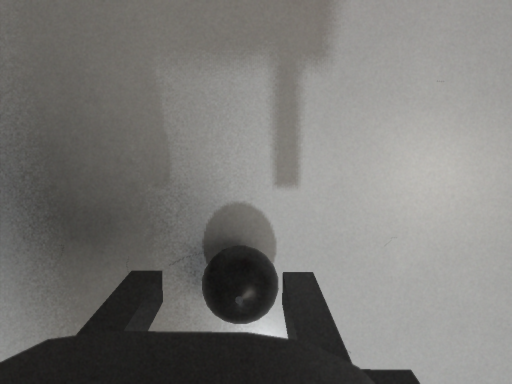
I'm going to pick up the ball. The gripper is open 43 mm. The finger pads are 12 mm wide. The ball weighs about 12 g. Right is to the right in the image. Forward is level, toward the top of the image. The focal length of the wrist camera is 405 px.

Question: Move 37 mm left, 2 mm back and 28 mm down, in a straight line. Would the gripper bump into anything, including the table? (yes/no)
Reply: yes

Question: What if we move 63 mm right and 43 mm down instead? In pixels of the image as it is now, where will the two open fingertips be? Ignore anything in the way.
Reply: [317, 249] and [409, 250]

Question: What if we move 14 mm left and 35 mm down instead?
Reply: [150, 255] and [246, 256]

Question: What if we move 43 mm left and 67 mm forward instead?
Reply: [31, 95] and [158, 97]

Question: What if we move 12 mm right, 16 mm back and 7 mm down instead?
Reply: [199, 315] and [310, 316]

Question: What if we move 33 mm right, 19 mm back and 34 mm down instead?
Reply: [253, 296] and [348, 297]

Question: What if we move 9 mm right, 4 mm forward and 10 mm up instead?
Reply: [183, 283] and [310, 284]
